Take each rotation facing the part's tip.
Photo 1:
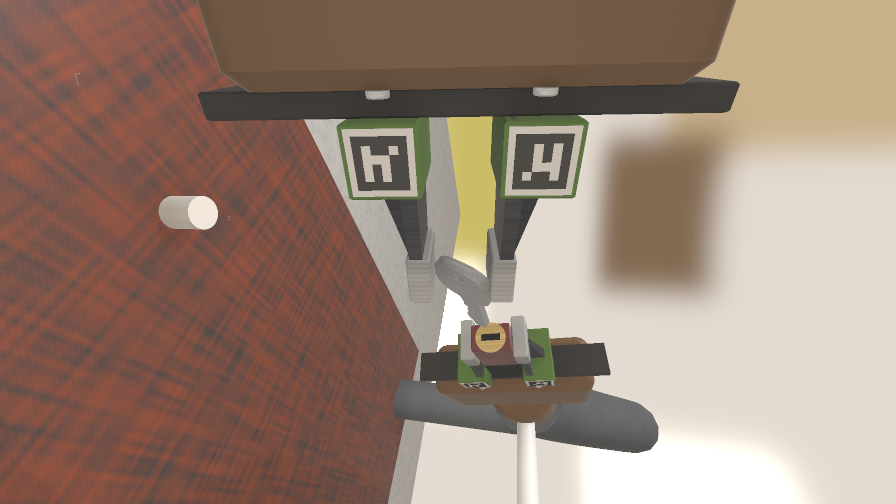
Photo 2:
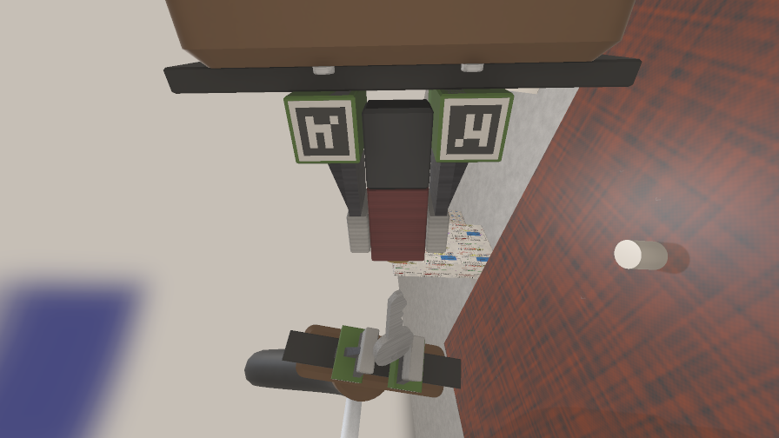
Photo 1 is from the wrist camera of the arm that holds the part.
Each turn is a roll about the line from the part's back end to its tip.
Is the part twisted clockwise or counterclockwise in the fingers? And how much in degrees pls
32 deg counterclockwise
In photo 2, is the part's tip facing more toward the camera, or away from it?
toward
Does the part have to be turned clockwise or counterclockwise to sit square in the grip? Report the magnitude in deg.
32 deg clockwise
